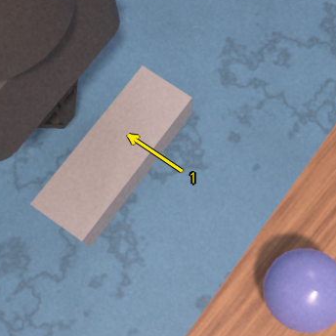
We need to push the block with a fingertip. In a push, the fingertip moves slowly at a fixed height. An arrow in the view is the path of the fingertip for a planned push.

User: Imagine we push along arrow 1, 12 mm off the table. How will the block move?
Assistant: It slides, and turns counterclockwise by about 20° (seen from above).
